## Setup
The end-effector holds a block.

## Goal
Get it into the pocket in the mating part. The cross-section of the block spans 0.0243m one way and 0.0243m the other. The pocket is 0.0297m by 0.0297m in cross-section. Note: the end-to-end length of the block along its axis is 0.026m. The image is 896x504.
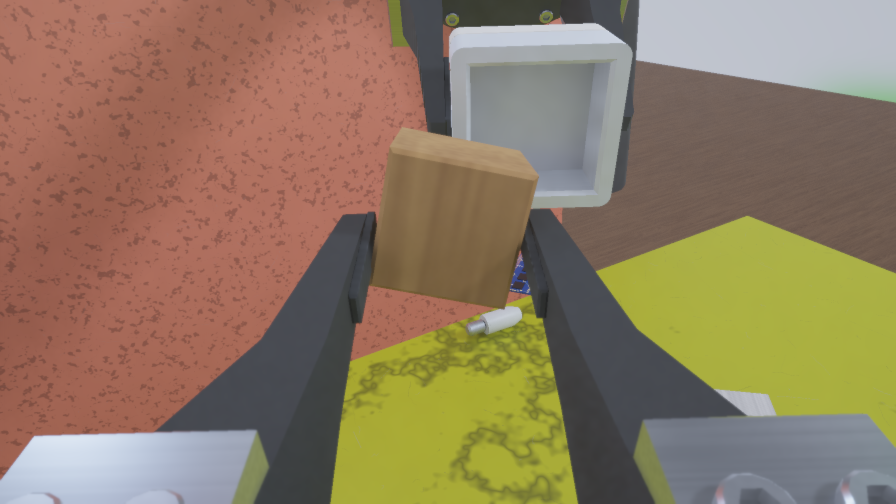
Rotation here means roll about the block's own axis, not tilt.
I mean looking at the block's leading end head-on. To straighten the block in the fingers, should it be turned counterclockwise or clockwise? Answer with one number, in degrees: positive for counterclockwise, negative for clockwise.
-12.7
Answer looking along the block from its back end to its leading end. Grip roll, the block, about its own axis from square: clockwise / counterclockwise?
Clockwise
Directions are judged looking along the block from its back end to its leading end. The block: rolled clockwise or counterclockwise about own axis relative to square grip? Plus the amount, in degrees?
Clockwise, 12.7 degrees
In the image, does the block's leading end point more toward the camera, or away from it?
Away
